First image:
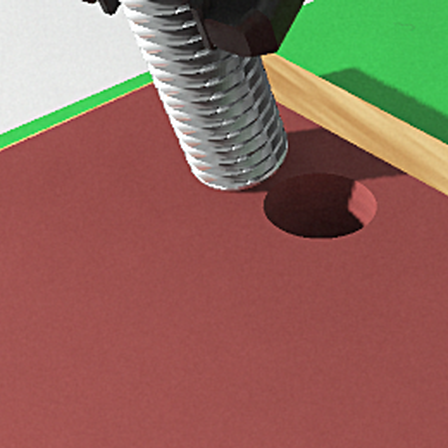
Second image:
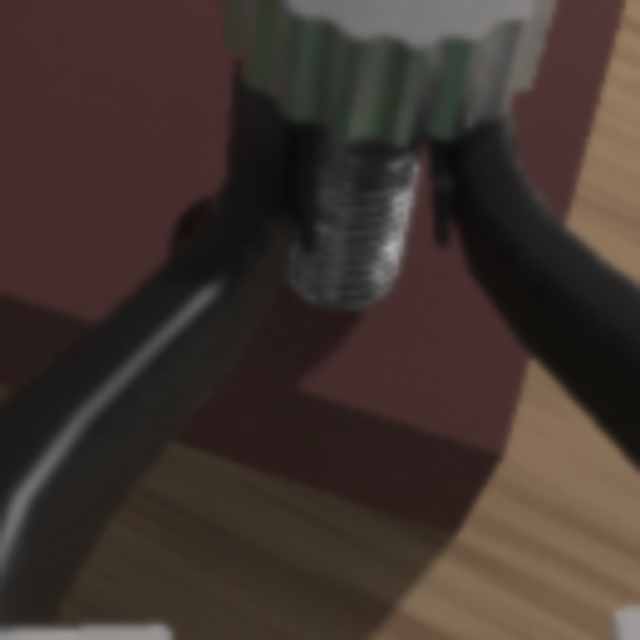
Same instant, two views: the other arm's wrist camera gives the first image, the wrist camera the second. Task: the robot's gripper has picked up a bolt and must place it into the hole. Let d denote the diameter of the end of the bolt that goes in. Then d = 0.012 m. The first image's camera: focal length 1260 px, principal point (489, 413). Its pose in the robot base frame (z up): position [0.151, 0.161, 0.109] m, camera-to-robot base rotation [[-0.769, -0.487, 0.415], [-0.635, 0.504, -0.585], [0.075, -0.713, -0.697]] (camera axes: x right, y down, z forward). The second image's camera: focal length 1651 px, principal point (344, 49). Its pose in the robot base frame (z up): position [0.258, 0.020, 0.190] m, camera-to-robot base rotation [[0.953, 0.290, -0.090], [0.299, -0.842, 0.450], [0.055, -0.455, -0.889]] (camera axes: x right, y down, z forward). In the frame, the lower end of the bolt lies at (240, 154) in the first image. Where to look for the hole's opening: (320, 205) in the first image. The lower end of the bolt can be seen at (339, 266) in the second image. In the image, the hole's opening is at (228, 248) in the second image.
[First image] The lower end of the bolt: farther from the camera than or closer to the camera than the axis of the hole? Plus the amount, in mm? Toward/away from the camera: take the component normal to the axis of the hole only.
Farther, 7.9 mm
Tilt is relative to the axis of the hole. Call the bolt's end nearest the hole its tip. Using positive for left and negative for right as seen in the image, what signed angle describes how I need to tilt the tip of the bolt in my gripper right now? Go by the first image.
11°
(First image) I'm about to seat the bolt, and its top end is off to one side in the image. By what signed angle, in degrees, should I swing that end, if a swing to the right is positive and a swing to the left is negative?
11°
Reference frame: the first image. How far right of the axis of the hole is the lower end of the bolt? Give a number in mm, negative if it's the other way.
-8.8
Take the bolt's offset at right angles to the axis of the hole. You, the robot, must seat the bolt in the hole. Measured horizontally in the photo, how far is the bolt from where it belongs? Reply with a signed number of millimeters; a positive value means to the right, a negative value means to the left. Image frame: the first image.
-8.8 mm
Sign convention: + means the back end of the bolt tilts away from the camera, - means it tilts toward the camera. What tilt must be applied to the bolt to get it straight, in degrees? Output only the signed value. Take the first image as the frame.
+13
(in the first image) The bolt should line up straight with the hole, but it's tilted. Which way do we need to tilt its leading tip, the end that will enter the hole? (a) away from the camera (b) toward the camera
b
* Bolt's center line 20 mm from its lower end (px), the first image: (189, 21)
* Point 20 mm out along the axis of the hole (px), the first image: (316, 44)
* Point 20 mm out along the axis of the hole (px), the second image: (226, 175)
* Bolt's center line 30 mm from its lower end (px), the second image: (373, 68)
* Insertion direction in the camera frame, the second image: [-0.05, 0.46, 0.89]
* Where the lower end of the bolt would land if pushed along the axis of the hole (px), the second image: (338, 272)
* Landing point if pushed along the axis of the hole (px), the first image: (240, 167)
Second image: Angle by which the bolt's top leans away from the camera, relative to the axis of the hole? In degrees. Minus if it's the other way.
+17
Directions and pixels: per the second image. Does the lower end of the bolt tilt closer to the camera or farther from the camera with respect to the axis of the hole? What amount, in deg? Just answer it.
Closer, 17°
